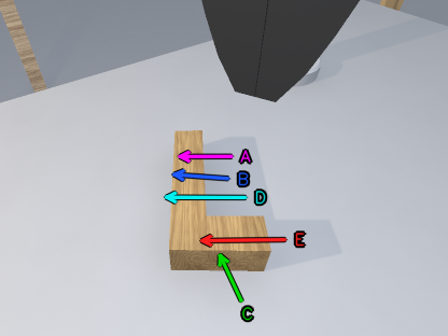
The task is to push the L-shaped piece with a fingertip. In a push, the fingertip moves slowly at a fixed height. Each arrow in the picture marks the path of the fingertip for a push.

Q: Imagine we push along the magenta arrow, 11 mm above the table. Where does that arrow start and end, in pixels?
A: From (231, 156) to (180, 156)

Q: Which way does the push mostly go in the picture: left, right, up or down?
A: left

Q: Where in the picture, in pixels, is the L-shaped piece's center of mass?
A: (199, 203)

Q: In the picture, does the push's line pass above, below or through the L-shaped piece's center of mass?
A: Above it

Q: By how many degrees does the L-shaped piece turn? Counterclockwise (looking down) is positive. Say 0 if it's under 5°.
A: 25
